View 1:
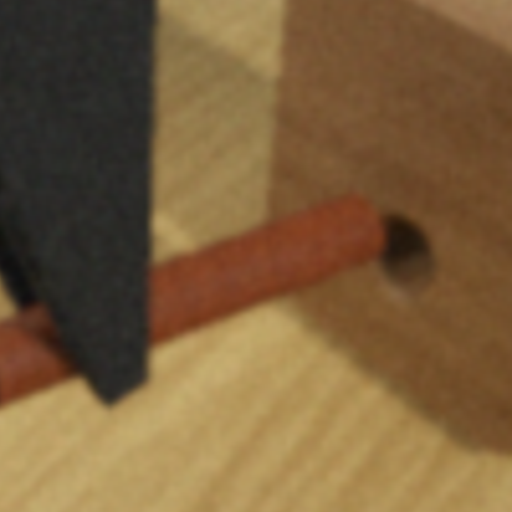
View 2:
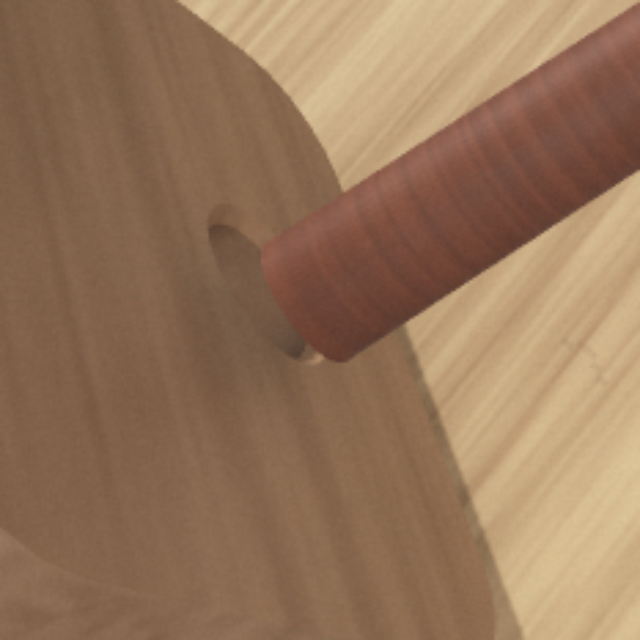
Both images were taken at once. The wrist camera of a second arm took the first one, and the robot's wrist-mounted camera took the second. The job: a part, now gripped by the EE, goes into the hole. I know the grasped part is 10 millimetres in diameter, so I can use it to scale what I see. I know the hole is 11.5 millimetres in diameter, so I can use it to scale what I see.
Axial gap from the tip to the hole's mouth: 3.6 mm
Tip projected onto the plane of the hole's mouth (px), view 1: (377,221)
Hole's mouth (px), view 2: (270,282)
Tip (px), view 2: (307,301)

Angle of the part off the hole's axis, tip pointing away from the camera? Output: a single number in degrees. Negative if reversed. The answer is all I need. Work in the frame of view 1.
1
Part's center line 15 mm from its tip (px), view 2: (491,182)
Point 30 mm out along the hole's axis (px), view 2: (619,63)

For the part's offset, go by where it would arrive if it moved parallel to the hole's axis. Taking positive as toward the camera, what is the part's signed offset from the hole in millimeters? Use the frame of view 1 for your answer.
-2.0 mm

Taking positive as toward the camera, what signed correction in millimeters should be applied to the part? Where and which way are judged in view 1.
+2.0 mm
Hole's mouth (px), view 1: (401,258)
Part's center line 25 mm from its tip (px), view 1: (214,283)
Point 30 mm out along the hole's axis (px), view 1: (227,326)

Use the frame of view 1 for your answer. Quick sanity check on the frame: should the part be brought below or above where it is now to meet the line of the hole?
Below
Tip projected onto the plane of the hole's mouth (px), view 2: (263,329)
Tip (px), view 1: (358,228)
